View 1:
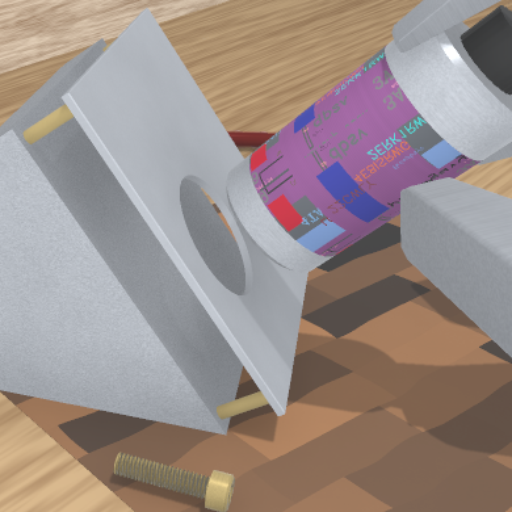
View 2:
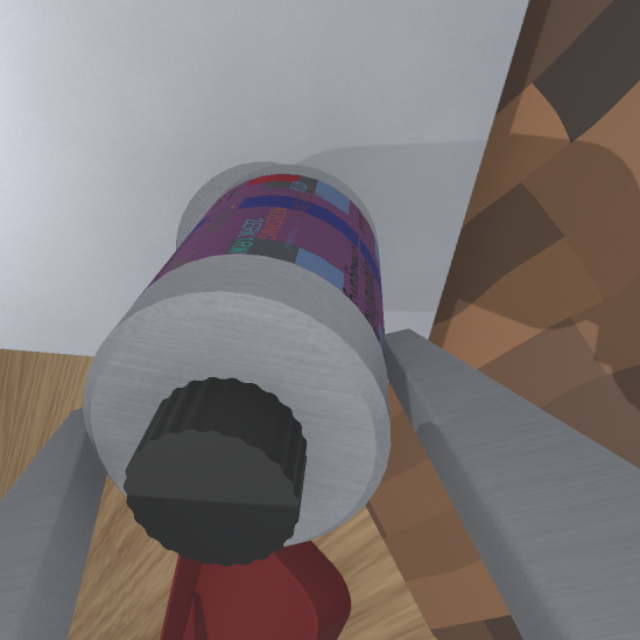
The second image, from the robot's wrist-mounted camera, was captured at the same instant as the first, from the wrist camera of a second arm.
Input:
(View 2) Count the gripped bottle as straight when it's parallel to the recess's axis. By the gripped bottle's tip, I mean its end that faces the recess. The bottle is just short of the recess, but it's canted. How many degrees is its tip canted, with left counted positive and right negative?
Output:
-12°
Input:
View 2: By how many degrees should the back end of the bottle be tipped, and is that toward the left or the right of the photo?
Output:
12°, toward the right.
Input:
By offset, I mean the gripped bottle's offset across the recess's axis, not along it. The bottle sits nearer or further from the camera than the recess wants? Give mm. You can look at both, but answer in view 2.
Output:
Nearer, 1.8 mm.
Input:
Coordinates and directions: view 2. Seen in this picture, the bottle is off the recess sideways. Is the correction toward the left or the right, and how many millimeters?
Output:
Toward the left, 6.8 mm
